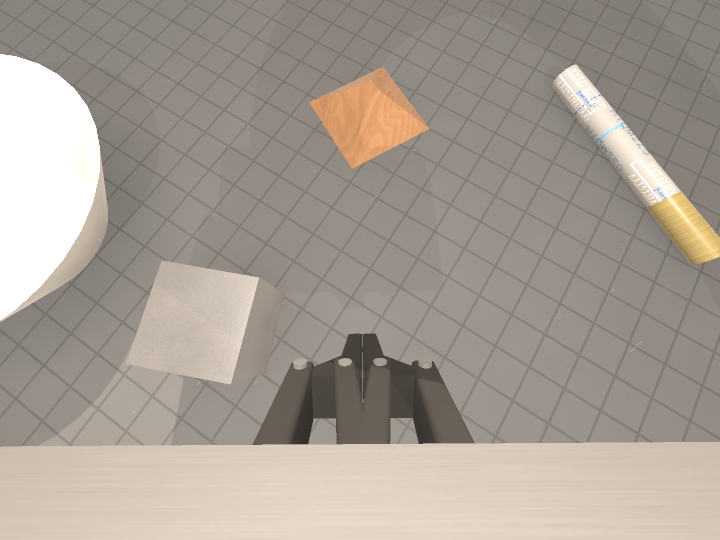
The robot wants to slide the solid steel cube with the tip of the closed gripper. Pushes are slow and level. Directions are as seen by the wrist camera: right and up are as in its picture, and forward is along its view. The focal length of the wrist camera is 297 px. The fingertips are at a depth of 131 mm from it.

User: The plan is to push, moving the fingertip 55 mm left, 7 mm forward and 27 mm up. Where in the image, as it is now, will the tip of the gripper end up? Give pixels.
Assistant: [244, 288]

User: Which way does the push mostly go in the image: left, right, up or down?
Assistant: left

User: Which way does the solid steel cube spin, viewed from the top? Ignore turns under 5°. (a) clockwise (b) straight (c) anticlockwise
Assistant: c

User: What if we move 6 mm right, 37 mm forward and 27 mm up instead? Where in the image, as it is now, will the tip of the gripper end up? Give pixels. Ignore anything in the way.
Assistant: [373, 285]

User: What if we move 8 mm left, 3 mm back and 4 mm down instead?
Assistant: [344, 360]
